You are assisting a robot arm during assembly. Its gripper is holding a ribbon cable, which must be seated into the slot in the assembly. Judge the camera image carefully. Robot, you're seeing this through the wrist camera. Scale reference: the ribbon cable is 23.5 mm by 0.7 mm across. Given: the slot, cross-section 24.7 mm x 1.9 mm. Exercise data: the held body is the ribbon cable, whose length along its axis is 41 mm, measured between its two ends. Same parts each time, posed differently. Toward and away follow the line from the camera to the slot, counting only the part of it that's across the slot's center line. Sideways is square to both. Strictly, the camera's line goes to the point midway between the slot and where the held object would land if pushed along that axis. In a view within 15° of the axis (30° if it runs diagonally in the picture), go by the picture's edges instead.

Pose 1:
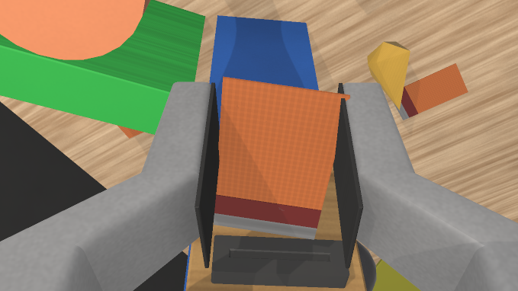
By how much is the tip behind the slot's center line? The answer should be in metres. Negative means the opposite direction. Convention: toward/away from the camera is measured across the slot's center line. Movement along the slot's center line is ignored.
-0.002

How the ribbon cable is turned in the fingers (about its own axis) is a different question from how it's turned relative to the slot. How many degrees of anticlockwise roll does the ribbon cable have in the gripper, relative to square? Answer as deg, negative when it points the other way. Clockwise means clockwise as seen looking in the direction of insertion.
-6

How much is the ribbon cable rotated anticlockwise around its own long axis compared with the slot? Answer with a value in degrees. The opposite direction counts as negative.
-7

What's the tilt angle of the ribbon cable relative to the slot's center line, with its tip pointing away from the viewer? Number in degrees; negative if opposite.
-1

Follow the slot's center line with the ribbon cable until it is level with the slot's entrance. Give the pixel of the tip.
[259, 257]

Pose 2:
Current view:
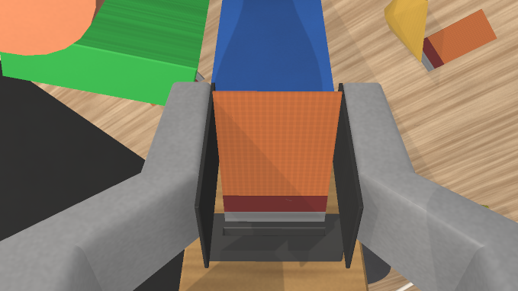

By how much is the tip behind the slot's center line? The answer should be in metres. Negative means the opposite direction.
0.000

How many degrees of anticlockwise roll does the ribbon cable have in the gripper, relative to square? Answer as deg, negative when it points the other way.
0

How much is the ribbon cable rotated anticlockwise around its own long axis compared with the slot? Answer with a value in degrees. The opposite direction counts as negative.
0

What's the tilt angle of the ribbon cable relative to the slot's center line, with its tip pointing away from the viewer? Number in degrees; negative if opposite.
0

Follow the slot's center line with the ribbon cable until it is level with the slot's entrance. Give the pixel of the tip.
[274, 231]

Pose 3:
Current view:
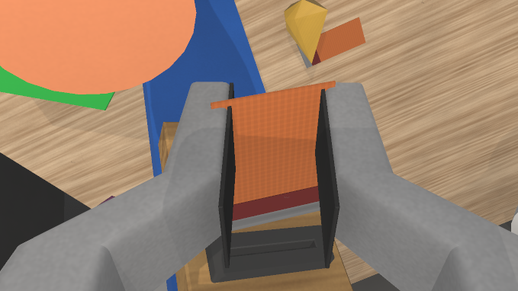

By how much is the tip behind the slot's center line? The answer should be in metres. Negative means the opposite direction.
-0.003

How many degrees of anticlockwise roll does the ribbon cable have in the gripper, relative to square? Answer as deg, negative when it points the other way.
15

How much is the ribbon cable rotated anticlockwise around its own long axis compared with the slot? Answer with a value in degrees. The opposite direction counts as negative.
0

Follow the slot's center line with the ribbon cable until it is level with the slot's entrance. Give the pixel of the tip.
[255, 249]

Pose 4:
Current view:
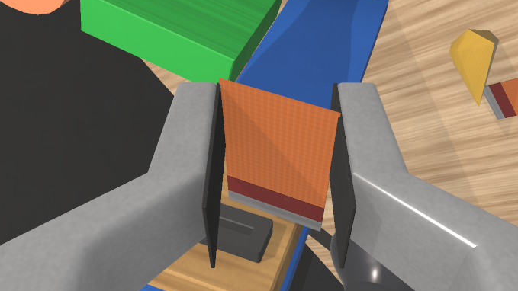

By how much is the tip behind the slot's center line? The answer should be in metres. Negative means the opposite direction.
-0.008

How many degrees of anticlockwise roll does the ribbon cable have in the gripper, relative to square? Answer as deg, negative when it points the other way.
-22

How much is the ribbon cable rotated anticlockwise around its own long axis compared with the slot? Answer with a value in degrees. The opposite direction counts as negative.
-1

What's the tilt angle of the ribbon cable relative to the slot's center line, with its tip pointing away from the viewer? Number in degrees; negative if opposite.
4

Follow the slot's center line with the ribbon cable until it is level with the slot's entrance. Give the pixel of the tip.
[273, 237]

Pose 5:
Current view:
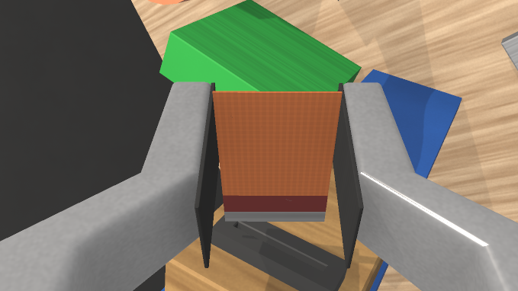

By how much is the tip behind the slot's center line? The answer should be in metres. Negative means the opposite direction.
0.000

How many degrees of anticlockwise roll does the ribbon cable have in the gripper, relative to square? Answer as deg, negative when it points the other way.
0

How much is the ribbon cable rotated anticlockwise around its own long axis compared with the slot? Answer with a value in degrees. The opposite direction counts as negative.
30

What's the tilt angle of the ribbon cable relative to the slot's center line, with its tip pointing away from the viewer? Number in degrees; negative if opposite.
14

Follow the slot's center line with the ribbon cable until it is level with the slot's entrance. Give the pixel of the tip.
[271, 242]

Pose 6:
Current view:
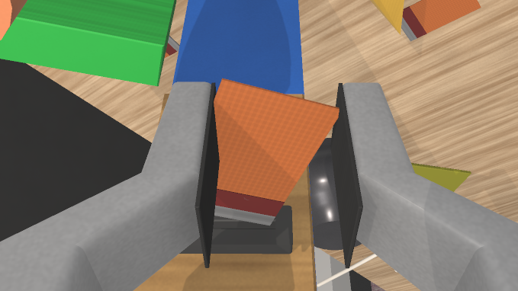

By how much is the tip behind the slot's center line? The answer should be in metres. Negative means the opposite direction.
0.000

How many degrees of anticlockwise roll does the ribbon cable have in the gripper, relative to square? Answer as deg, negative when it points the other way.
1

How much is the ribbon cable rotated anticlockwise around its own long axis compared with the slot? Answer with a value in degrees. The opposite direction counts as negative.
0

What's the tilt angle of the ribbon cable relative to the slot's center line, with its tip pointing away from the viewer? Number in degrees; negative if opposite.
-1

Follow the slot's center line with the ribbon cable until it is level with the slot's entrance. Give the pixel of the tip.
[224, 224]

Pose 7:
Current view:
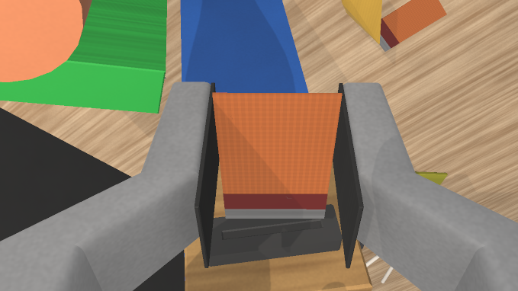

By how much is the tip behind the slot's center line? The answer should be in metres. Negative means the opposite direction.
0.000

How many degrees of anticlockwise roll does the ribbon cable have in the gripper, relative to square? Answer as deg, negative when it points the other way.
0

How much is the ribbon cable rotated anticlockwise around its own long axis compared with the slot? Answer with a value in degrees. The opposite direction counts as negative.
-8

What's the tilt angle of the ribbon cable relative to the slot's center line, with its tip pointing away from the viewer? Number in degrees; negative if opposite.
0

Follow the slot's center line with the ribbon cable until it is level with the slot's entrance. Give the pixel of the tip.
[274, 230]

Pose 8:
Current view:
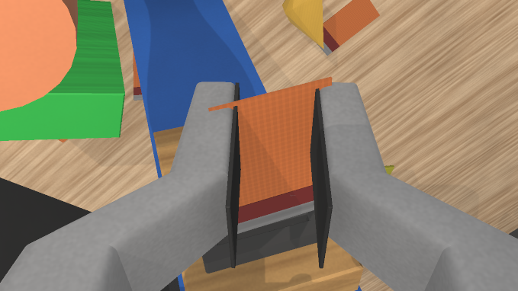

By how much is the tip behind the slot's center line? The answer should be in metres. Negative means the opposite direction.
-0.004

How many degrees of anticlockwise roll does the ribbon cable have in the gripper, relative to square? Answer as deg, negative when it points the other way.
18

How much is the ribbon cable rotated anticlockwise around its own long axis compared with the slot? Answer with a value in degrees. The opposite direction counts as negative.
0

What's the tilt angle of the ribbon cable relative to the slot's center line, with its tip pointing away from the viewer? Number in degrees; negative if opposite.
1

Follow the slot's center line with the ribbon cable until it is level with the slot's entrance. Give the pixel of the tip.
[279, 242]
